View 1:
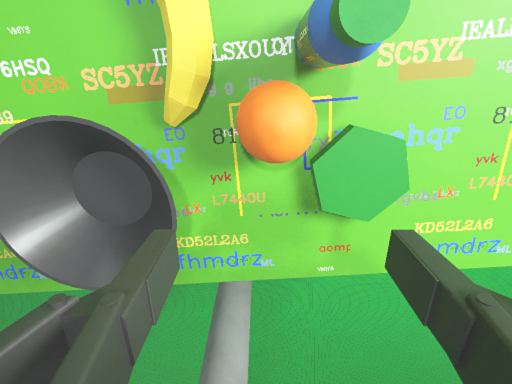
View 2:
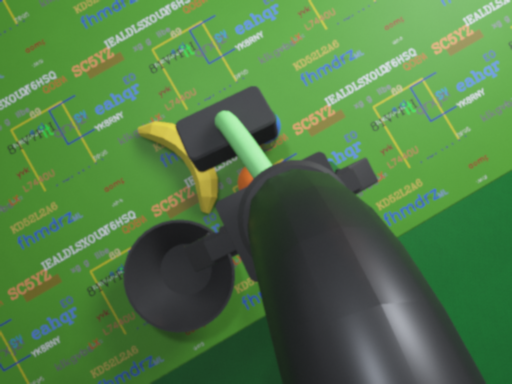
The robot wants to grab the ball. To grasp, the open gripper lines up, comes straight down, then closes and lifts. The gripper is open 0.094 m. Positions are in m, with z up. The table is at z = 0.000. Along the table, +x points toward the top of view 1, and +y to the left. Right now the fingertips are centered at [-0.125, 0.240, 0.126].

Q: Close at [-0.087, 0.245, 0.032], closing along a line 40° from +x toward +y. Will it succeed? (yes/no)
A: yes
